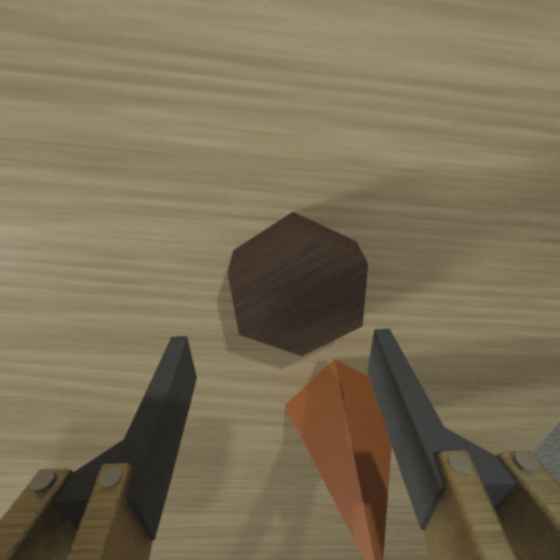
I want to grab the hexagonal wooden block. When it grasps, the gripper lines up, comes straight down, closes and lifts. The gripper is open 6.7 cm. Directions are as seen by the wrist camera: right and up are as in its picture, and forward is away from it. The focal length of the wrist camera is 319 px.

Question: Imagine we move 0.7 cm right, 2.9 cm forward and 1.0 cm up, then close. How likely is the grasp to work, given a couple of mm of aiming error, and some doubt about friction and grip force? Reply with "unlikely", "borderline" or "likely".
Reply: likely

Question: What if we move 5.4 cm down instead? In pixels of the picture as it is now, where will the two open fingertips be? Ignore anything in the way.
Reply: [192, 501] and [370, 494]
